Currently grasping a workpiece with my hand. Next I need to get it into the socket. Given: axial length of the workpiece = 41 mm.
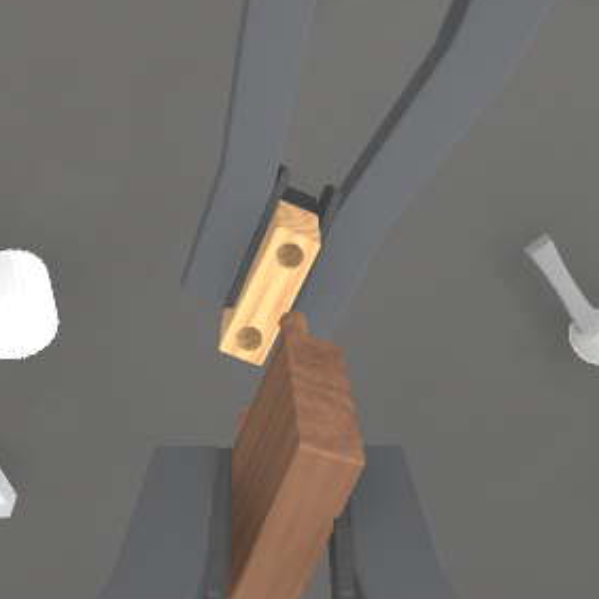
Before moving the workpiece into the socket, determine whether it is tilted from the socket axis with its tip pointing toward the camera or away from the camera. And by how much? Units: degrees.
toward, 3°
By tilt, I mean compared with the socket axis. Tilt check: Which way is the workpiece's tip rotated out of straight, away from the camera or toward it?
The tip is rotated 3° toward the camera.
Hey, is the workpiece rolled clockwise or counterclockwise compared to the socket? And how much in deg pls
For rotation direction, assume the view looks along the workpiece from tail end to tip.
counterclockwise, 3°
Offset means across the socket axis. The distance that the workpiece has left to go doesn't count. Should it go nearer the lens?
No
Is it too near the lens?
Yes
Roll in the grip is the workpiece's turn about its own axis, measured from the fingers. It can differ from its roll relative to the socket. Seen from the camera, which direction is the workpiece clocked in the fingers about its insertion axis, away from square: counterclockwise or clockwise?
clockwise
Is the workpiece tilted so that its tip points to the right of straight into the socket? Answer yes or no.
no
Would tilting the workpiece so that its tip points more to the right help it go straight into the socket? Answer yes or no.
yes
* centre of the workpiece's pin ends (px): [271, 369]
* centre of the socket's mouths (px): [269, 297]
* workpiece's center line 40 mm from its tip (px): [289, 545]
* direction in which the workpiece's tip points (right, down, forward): [-0.10, -0.35, 0.93]
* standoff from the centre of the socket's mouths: 29.1 mm
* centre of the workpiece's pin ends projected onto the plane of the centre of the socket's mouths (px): [273, 289]
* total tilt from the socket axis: 5°
